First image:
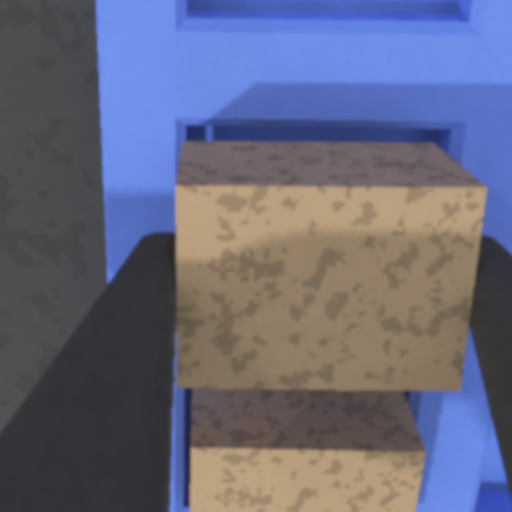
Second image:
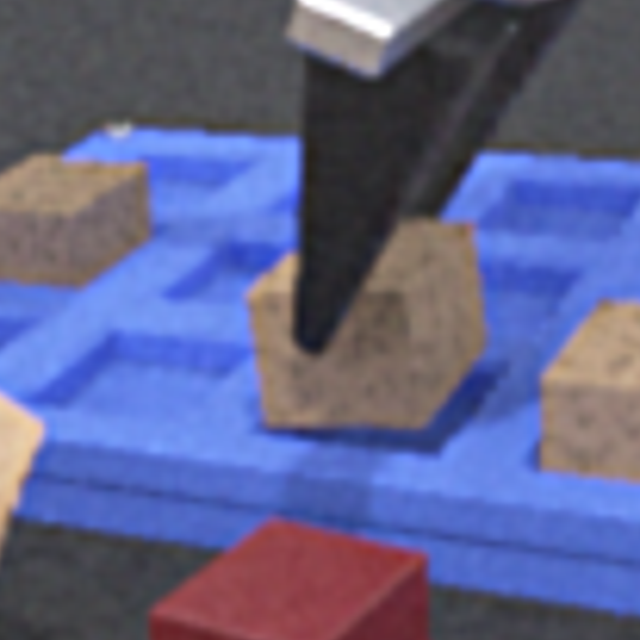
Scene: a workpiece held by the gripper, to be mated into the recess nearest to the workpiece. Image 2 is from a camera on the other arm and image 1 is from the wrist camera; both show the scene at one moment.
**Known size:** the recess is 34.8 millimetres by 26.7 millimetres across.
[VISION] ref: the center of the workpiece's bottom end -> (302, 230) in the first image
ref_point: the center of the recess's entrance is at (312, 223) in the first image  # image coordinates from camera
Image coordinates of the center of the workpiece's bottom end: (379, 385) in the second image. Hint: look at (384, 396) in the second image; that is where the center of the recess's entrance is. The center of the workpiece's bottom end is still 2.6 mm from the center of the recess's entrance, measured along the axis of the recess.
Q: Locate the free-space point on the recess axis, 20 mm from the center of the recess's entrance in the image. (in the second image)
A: (381, 271)
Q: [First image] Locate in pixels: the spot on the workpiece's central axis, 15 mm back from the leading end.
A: (317, 273)
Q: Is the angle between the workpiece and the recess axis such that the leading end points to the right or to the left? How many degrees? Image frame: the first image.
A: 1.7 deg left
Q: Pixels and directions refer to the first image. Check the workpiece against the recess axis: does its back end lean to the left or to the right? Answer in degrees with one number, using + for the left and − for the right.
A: -1.7
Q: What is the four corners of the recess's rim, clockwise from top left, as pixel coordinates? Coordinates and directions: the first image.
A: (185, 128), (455, 132), (426, 308), (184, 304)
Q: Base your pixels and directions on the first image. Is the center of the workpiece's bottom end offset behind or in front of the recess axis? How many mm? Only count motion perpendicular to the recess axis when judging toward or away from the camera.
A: 0.7 mm in front
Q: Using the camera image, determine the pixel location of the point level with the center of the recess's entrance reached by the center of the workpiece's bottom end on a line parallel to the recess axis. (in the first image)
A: (300, 222)
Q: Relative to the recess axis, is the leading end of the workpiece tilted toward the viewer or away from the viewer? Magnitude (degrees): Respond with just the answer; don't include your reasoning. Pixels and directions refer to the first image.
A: 6.0 deg away
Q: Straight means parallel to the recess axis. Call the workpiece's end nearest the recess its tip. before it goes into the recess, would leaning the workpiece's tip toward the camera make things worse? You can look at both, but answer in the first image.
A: no
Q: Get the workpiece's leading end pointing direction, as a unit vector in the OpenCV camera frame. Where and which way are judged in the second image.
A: [0.16, 0.94, 0.30]
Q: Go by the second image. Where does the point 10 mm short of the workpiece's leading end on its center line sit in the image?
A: (370, 322)
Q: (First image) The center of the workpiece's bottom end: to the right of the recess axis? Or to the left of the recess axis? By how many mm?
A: 1.5 mm left
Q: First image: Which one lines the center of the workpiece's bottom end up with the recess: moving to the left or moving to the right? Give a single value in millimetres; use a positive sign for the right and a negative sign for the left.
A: 1.5
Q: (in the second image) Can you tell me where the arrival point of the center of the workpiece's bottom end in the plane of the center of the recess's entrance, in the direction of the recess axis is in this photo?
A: (379, 400)
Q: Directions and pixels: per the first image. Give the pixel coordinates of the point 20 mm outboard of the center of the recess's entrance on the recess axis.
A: (334, 298)
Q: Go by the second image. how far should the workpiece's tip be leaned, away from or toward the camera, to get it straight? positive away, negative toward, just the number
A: +1.9°
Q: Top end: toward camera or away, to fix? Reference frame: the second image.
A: toward
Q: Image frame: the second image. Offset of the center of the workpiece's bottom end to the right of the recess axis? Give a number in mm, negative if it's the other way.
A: -0.7
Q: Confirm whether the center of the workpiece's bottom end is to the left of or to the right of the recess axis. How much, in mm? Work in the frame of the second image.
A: 0.7 mm left
